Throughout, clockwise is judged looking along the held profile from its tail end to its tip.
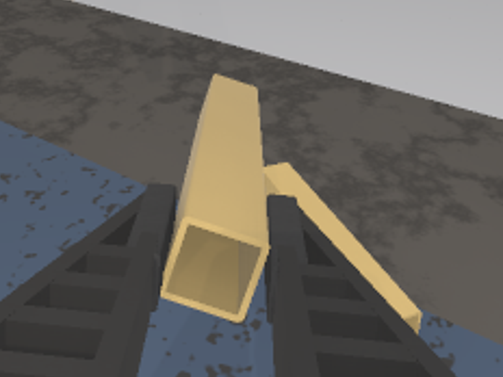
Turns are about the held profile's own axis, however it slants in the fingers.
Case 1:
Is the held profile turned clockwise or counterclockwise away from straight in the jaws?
clockwise
